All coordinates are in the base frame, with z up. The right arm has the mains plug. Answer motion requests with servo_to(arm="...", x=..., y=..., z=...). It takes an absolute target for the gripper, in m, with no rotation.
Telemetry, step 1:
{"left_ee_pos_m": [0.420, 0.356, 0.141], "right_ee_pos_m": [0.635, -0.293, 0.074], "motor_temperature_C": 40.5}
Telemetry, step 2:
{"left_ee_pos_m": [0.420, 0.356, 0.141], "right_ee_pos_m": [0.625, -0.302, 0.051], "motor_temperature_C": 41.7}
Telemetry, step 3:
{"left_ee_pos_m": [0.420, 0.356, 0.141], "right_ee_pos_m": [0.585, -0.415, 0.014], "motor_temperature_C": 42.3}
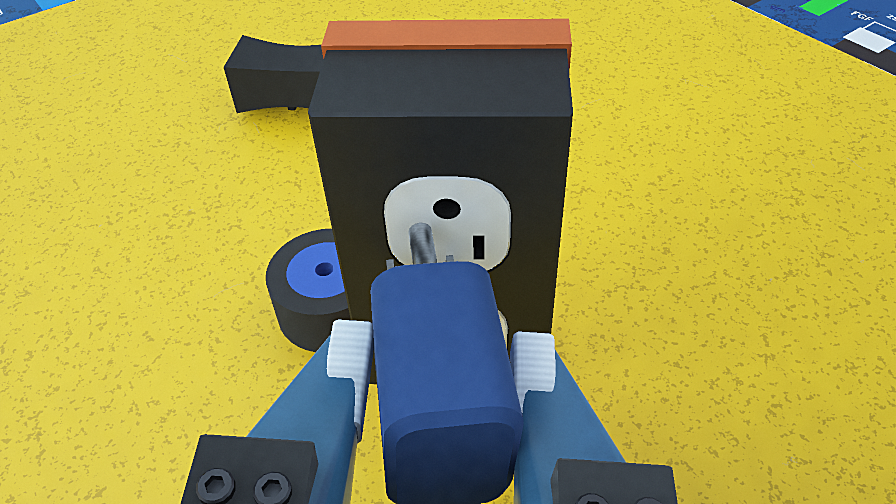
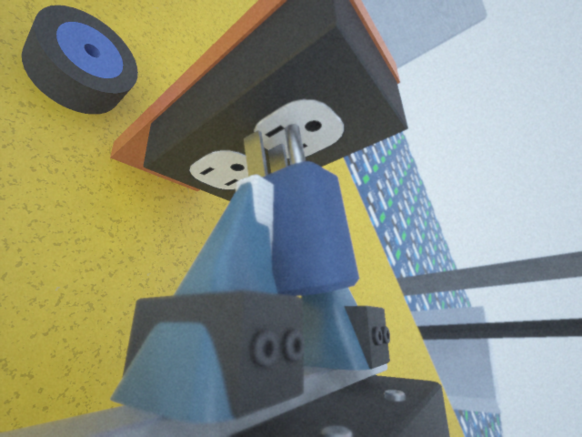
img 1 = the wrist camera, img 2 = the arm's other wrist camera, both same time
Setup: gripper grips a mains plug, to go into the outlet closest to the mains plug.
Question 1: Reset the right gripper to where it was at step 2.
servo_to(arm="right", x=0.625, y=-0.302, z=0.051)
